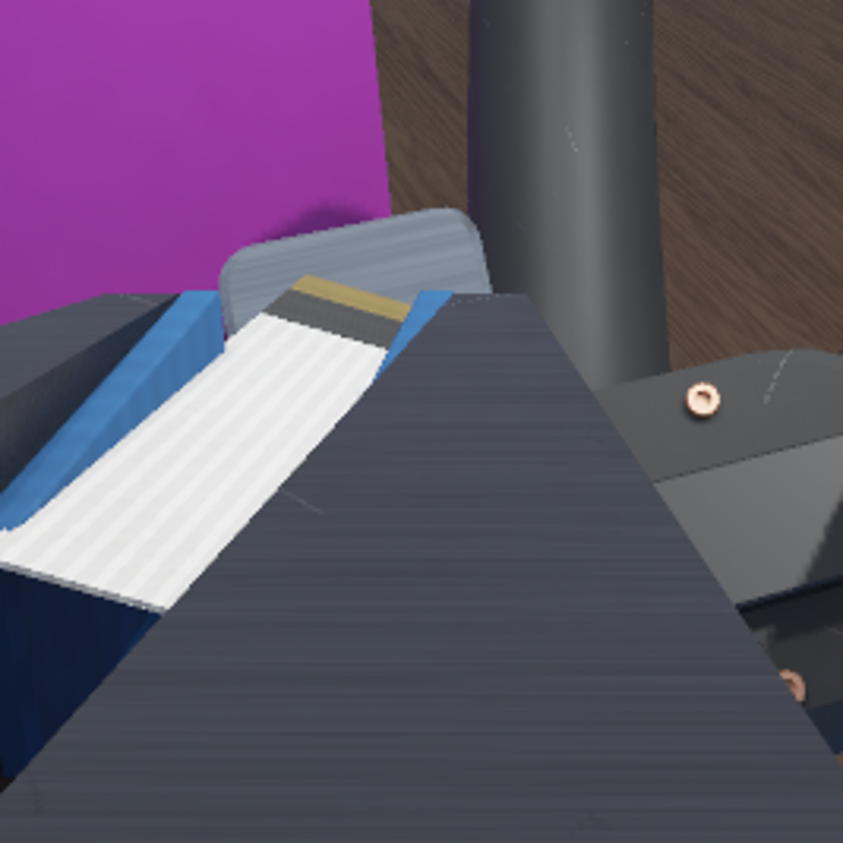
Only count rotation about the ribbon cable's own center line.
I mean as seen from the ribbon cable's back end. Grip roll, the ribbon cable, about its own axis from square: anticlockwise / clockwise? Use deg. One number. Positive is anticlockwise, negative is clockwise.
-17
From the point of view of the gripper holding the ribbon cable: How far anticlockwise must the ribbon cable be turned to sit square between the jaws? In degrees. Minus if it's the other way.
+17
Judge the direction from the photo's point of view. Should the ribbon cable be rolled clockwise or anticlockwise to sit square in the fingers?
Anticlockwise
